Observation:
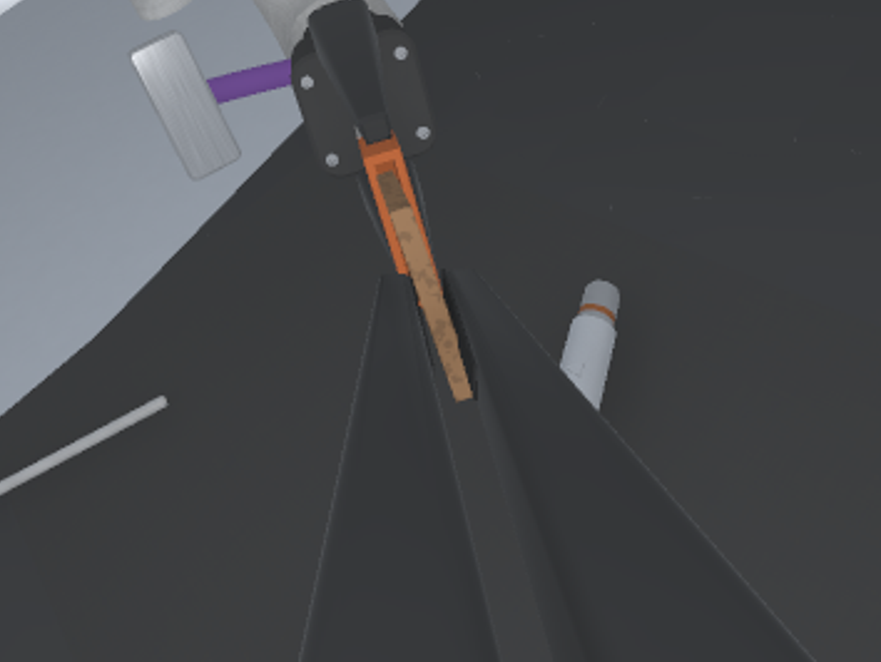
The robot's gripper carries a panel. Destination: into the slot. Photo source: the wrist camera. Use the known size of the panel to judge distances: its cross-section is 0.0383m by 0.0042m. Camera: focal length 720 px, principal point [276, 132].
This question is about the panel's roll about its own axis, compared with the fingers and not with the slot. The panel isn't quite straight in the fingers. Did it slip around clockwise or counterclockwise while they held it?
It slipped around counterclockwise, 15 degrees.
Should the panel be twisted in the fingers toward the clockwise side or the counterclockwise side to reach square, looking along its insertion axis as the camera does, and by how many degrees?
the clockwise side, 15 degrees
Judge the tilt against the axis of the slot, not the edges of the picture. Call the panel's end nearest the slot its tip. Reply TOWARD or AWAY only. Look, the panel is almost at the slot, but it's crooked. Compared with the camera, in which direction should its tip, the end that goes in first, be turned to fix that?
TOWARD
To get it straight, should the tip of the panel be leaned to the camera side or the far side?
Lean it 11° to the camera side.
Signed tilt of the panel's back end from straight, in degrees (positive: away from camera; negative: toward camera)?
-11°
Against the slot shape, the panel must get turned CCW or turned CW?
CW
